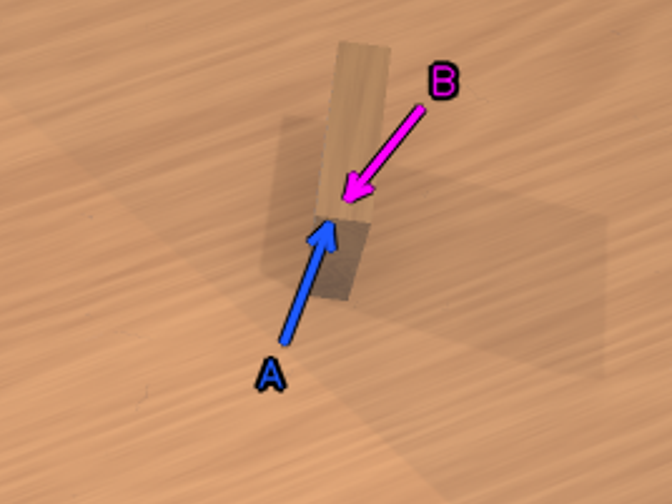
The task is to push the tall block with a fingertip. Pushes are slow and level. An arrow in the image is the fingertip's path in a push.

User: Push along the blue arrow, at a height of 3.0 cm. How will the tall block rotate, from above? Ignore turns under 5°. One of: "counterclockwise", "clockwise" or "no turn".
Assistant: no turn
